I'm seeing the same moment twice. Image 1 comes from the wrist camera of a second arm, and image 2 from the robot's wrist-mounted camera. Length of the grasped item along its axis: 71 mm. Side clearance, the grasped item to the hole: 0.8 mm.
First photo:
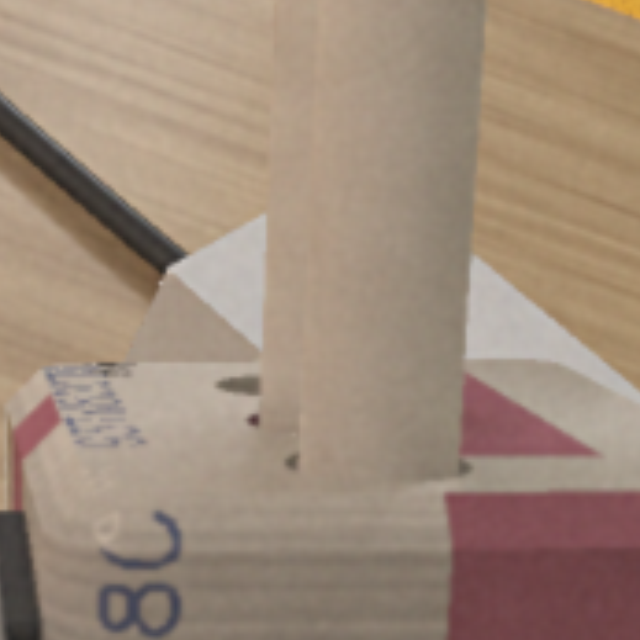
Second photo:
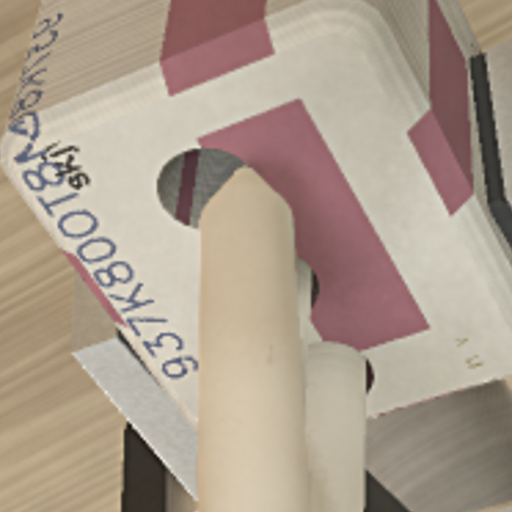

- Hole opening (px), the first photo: [291, 385]
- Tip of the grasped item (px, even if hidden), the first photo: [371, 323]
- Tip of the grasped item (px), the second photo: [245, 176]
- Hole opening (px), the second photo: [207, 190]
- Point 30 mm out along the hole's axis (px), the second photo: [178, 414]
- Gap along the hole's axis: 3.6 mm
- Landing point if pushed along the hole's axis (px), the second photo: [247, 152]
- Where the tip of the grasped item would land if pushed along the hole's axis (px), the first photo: [368, 379]
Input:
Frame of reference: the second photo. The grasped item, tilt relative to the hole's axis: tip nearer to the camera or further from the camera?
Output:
Further
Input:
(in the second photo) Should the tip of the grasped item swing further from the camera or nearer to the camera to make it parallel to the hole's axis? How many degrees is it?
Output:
3 degrees nearer
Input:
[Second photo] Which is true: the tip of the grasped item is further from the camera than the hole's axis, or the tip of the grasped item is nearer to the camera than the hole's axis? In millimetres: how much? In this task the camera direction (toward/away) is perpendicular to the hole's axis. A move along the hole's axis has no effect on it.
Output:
4.9 mm nearer
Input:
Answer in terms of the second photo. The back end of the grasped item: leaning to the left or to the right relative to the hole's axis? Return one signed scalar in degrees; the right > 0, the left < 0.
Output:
4
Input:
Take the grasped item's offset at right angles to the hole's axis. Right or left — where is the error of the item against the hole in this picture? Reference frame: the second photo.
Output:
Right
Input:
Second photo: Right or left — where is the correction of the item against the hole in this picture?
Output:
Left
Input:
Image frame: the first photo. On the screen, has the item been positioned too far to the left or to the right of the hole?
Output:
It has been positioned too far to the right.
